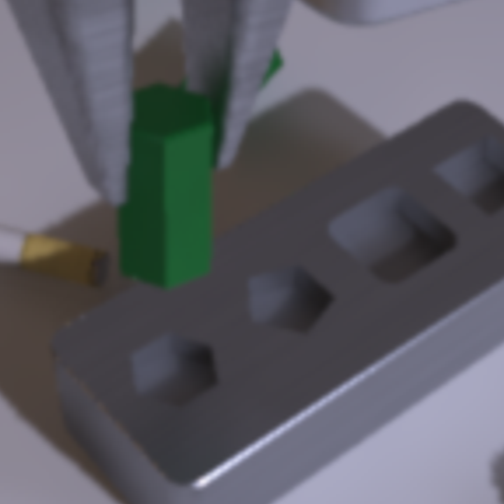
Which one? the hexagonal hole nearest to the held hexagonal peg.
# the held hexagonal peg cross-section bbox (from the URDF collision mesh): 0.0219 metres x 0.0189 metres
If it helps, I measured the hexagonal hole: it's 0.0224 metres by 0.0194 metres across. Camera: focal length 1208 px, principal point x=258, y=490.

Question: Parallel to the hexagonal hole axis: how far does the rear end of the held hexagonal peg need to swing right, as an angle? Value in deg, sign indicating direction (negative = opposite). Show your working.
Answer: Lower end at x=164, y=260
30 mm back along its center line: x=161, y=134
If it were straight, that would be at x=160, y=153
The difference has a component of 2.5 px right
At about 5.19 px/mm, that's 2.5 / 5.19 = 0.5 mm
Its rear end leans asin(0.5 / 30) = 1° that way, so its lower end points left
Answer: -1
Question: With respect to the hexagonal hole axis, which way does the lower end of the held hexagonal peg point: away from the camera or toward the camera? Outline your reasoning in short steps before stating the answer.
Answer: Lower end at x=164, y=260
30 mm back along its center line: x=161, y=134
If it were straight, that would be at x=160, y=153
The difference has a component of 21.6 px away from the camera
At about 3.65 px/mm, that's 21.6 / 3.65 = 5.9 mm
Its rear end leans asin(5.9 / 30) = 11° that way, so its lower end points toward the camera
Answer: toward
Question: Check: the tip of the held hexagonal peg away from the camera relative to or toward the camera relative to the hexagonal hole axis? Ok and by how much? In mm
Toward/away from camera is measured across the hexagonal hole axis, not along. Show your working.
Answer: Lower end at x=164, y=260, hexagonal hole at x=174, y=369
Gap along the axis ≈ 36.4 mm
Pushed straight in, it lands at x=168, y=364
Its miss has a component of 5.4 px away from the camera
Scale that way ≈ 3.36 px/mm
Offset = 5.4 / 3.36 = 1.6 mm
Answer: away, 1.6 mm
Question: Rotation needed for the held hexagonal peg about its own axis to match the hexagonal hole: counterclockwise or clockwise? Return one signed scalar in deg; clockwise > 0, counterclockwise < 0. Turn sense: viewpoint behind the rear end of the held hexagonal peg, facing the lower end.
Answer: -4
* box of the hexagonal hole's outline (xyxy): [131, 334, 217, 405]
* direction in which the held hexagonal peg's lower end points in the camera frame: [-0.04, 0.68, 0.73]
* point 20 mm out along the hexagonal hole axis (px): x=172, y=315
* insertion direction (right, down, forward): [-0.04, 0.52, 0.85]
